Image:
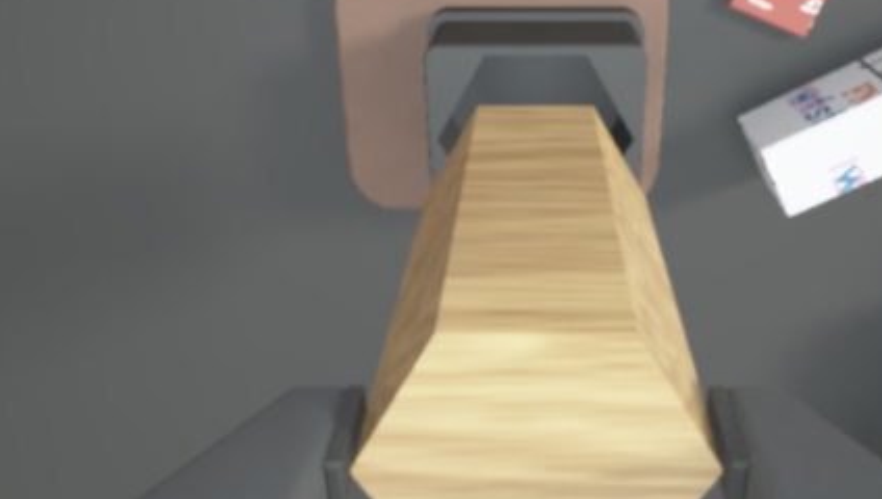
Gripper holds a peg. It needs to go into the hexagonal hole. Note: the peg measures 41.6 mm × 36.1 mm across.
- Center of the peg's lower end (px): x=535, y=197
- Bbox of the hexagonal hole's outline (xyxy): [442, 55, 628, 217]
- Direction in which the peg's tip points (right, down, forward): [0.00, -0.44, 0.90]
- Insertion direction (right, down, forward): [0.00, -0.44, 0.90]
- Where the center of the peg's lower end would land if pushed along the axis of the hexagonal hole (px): x=535, y=135
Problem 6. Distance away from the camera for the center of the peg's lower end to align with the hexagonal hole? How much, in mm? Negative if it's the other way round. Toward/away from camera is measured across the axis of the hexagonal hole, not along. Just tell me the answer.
1.1
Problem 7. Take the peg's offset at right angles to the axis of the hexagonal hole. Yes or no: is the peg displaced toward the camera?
Yes
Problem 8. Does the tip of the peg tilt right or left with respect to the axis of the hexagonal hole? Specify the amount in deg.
0°
